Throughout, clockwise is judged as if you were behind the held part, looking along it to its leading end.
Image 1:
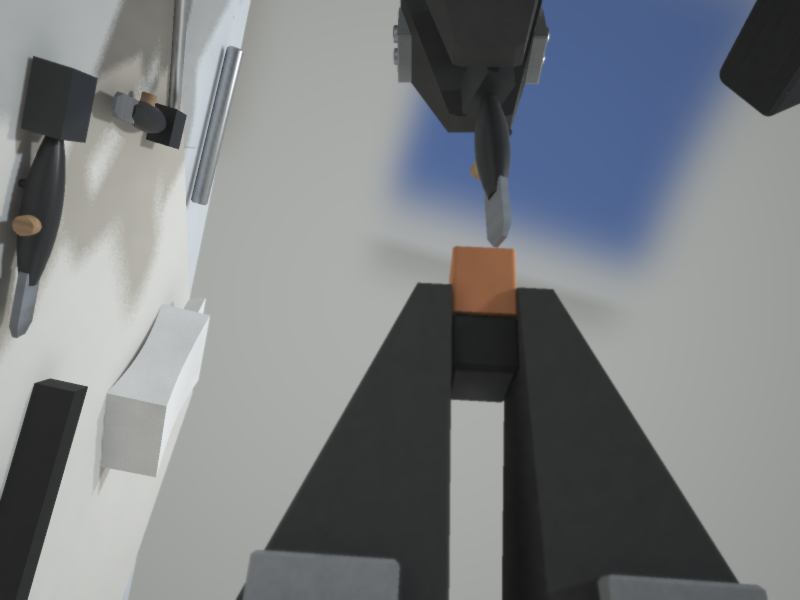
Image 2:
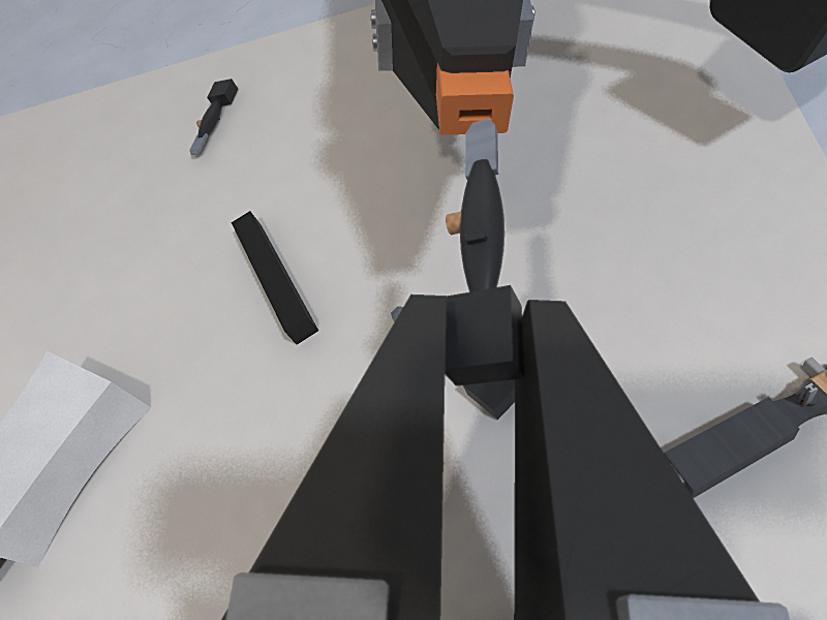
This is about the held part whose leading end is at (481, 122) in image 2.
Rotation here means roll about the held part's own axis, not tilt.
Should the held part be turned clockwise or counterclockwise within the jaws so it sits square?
Clockwise
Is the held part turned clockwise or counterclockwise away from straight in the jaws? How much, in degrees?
Counterclockwise, 24°
